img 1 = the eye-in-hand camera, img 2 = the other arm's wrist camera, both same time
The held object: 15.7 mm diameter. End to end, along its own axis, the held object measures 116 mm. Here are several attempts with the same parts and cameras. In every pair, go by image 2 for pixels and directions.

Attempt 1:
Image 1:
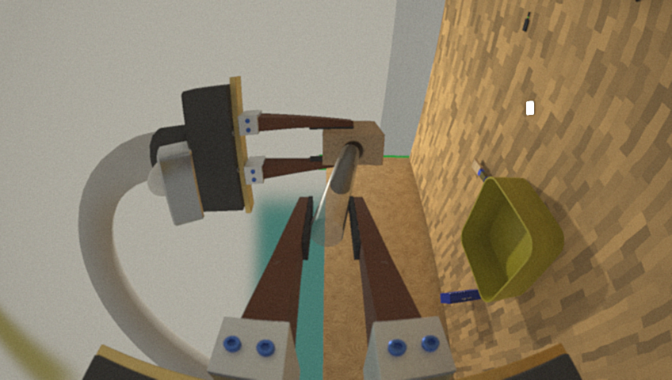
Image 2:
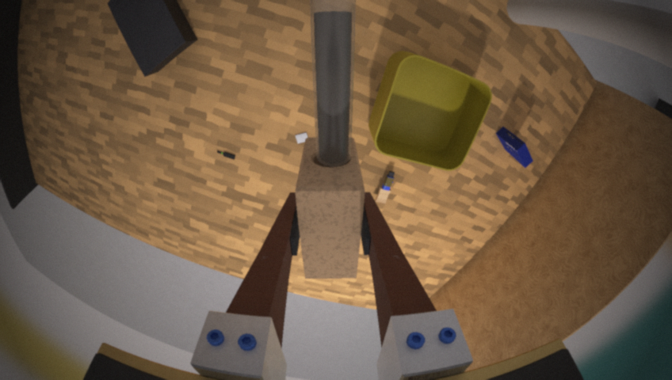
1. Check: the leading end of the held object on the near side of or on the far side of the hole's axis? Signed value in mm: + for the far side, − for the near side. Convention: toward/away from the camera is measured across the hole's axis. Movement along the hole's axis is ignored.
-2.6
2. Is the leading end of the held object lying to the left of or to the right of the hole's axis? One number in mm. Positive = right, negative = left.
+1.2
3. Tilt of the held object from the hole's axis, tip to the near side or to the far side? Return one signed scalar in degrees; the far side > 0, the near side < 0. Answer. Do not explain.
+9
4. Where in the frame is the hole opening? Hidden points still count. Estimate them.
(331, 157)
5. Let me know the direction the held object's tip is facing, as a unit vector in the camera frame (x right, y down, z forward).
[0.00, 0.73, 0.68]

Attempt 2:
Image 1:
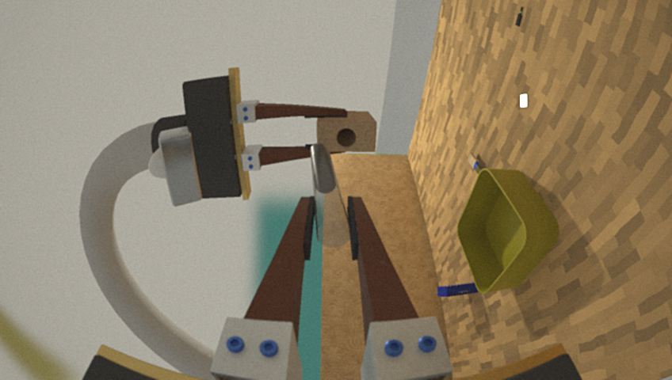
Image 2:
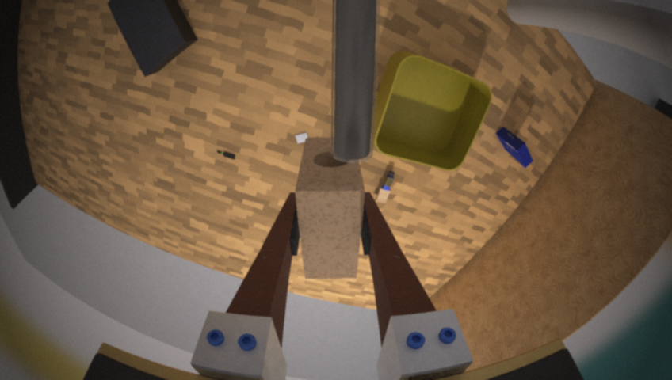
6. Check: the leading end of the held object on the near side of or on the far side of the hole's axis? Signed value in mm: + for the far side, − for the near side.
-22.6
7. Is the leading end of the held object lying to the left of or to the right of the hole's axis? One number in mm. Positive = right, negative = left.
+8.7
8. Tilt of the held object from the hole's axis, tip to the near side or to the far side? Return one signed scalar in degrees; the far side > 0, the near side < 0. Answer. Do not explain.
-5
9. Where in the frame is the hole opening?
(331, 157)
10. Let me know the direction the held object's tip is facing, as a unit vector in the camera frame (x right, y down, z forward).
[-0.01, 0.88, 0.47]

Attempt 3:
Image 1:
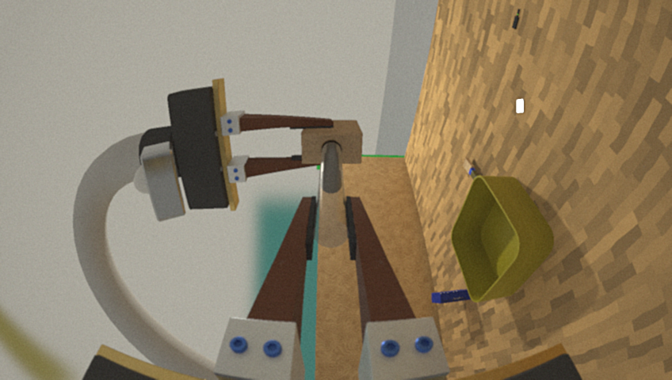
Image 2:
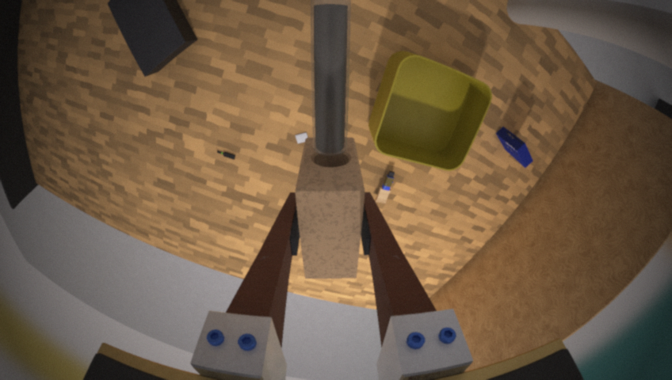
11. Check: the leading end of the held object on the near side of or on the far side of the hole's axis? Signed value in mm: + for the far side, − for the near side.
0.0
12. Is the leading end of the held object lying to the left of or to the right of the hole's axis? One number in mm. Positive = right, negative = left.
-0.5
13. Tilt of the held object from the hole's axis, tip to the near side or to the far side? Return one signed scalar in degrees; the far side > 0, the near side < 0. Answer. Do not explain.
0
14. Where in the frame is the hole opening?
(331, 157)
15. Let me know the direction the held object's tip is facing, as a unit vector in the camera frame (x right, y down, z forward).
[-0.01, 0.83, 0.56]
